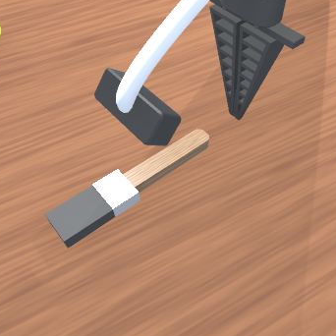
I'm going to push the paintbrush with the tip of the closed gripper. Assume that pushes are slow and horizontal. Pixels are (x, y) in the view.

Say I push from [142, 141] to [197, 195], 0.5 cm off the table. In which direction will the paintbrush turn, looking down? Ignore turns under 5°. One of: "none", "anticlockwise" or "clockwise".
clockwise
